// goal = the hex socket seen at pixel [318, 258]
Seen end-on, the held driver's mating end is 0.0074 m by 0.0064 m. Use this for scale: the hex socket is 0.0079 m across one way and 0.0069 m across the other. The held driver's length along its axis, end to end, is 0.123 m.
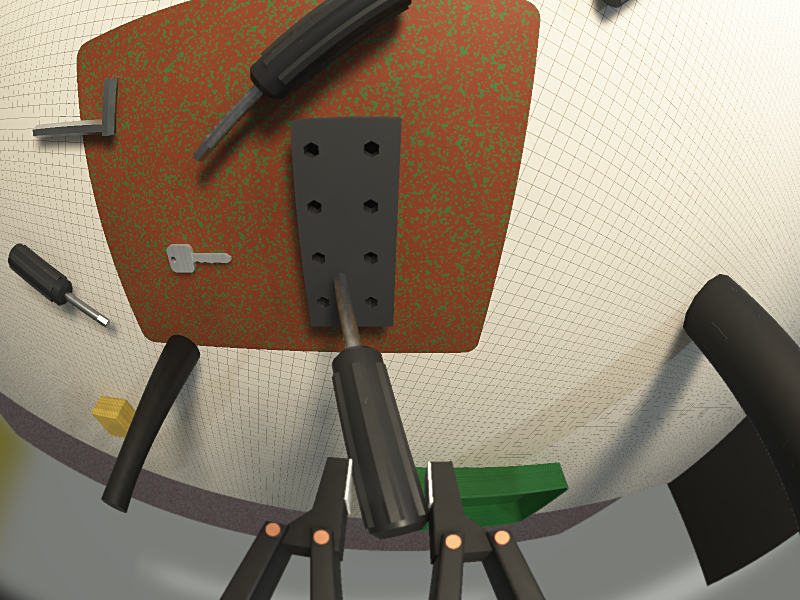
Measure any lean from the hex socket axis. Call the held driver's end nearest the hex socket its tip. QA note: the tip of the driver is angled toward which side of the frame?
Left
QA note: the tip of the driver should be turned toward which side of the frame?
Right
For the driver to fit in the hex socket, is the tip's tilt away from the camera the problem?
No
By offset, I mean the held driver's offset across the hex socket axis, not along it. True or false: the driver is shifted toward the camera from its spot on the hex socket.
False
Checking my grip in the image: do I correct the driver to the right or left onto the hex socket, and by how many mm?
Left, 12.7 mm
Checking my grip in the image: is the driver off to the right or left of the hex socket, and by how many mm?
Right, 12.7 mm
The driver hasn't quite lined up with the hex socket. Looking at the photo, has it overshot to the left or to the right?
It has overshot to the right.
